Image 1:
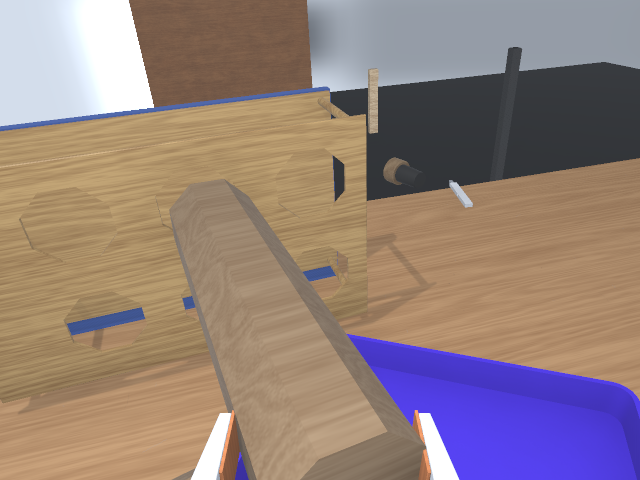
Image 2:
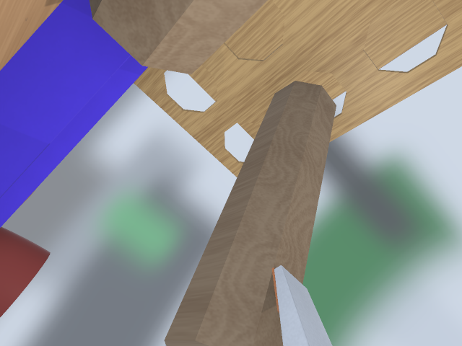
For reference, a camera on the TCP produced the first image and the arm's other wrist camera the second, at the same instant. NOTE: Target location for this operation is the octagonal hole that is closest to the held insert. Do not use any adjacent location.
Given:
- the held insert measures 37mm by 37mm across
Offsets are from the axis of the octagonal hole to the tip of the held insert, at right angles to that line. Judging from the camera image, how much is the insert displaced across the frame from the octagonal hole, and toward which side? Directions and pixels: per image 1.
5.1 mm toward the right
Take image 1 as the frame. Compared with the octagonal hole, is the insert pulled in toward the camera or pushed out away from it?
Pushed out
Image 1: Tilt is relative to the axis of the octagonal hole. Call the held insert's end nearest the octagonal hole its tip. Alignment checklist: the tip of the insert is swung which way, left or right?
left
